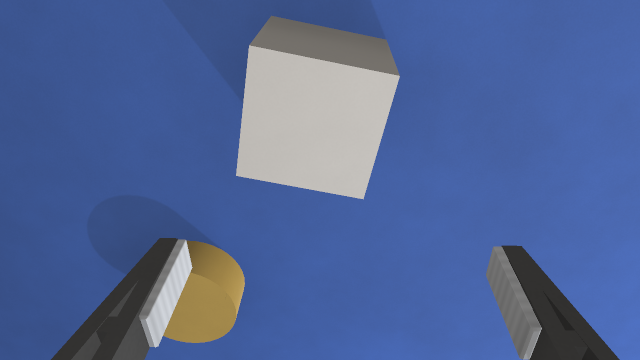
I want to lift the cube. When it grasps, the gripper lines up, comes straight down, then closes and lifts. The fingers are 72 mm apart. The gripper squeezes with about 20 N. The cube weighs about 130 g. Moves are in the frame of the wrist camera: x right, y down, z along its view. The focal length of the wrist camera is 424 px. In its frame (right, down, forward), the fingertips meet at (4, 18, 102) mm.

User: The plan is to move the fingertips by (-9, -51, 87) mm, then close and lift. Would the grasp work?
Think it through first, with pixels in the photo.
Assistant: Open fingertips: (229, 106) and (390, 108)
Their height above the table: 21 mm
Way in: clear.
The fingers overlap it by 32 mm from their tips.
Width at the pads: 55 mm
Once gripped, the pads press on it about 10° from head-on.
Weight: about 130 g
Center of mass: (315, 103), 4 mm horizontally from the middle of where it's gripped
The pads can hold that.
Answer: Yes

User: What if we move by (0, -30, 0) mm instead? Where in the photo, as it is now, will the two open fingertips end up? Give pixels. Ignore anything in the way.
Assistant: (189, 131) and (488, 134)

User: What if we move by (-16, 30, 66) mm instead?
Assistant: (199, 298) and (380, 303)

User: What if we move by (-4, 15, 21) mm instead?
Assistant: (199, 290) and (446, 297)

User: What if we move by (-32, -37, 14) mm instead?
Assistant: (90, 110) and (349, 113)

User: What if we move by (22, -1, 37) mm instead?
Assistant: (290, 230) and (511, 235)

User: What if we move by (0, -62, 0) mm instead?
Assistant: (189, 0) and (488, 0)

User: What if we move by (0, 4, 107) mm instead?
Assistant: (255, 223) and (401, 226)
